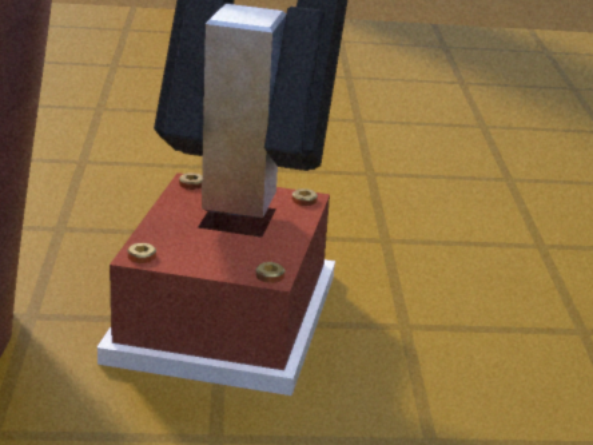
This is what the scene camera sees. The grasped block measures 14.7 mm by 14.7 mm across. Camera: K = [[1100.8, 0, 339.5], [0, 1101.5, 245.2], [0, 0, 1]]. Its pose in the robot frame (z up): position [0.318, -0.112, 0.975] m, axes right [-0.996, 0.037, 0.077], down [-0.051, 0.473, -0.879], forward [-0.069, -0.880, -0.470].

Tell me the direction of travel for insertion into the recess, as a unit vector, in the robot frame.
[0.00, 0.00, -1.00]
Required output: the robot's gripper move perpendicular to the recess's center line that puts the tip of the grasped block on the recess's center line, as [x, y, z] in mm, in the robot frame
[0.3, 0.1, 0.0]
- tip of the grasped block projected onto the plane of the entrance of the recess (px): [239, 218]
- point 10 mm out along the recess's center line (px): [239, 180]
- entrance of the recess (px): [237, 218]
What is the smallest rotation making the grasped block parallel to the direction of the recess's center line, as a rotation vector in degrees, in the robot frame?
[0, 0, 0]
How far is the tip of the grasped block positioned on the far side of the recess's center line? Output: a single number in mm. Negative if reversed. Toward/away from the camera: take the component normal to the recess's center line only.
+0.1
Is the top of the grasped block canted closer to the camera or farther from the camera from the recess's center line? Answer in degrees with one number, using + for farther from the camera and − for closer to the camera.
0
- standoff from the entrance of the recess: 3.9 mm
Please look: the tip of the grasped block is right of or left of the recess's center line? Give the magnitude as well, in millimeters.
right, 0.3 mm
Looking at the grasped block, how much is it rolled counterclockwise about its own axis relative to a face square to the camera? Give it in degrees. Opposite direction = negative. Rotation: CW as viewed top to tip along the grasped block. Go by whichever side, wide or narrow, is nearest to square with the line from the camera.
-13
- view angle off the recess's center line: 63 degrees
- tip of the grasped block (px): [239, 203]
